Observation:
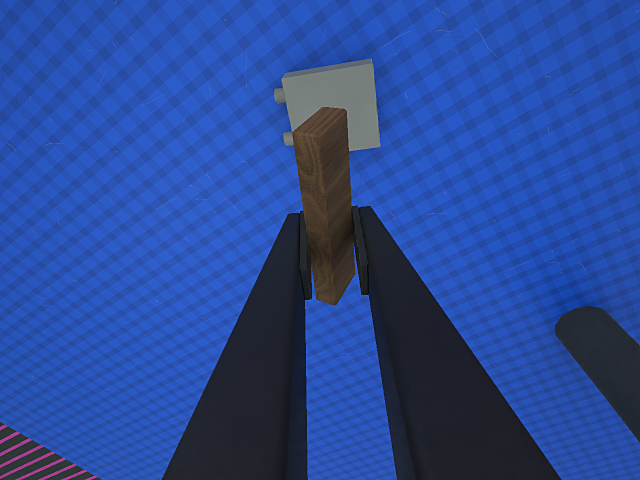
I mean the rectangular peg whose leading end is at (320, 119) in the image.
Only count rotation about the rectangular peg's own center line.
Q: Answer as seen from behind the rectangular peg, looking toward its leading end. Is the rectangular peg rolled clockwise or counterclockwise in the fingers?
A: counterclockwise
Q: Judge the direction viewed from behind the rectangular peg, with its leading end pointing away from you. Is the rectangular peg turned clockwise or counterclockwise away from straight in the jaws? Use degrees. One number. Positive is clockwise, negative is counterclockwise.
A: -28.6
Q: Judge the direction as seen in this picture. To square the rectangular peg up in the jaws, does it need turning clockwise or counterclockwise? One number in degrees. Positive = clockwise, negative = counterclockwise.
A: -28.6
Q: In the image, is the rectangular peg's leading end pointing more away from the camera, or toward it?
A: toward
